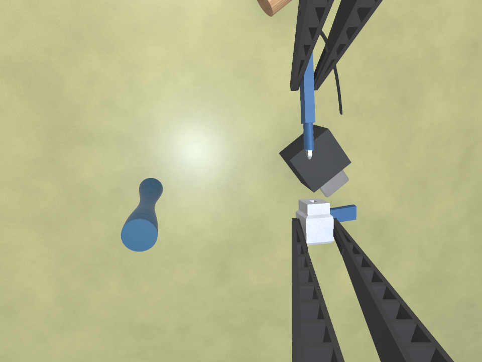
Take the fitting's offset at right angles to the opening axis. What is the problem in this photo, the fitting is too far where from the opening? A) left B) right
A
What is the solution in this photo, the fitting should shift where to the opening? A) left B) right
B
